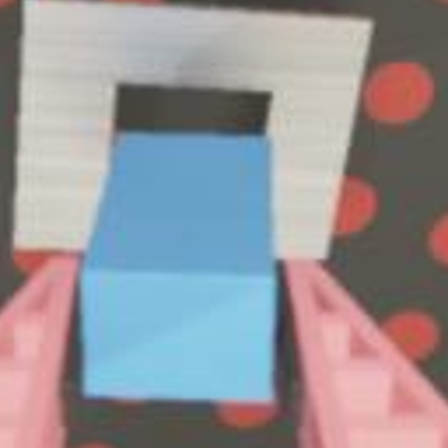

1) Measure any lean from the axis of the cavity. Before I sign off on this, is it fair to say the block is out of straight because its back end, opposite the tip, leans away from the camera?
No
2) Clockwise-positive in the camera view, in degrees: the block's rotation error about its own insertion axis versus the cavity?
-6°
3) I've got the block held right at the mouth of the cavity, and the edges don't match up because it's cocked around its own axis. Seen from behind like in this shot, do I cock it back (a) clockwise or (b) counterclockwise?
a
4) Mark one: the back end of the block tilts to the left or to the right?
left
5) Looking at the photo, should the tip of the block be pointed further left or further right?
It should be pointed further left.
